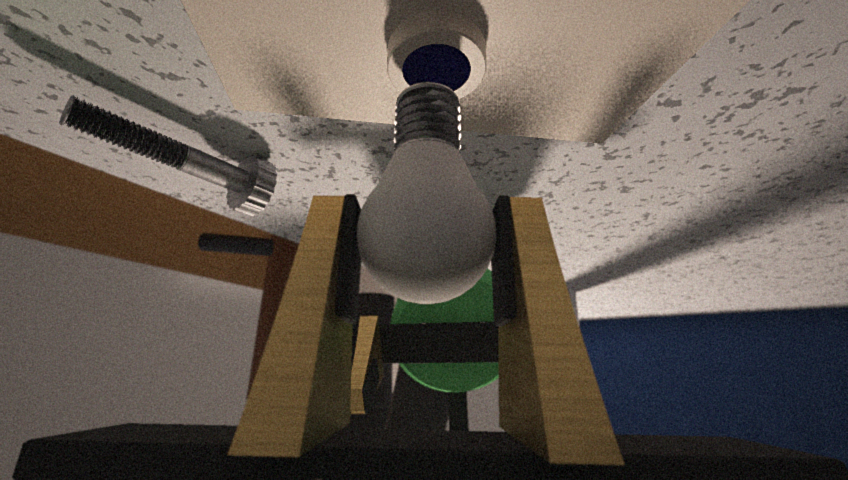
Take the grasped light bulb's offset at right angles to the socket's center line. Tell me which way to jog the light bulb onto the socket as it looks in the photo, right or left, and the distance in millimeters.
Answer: Right, 2.2 millimeters
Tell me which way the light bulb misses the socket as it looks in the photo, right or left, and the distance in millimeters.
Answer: Left, 2.2 millimeters
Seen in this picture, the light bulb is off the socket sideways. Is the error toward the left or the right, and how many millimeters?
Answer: Toward the left, 2.2 mm
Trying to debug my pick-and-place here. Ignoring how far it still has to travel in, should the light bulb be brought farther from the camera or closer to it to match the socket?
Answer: Closer
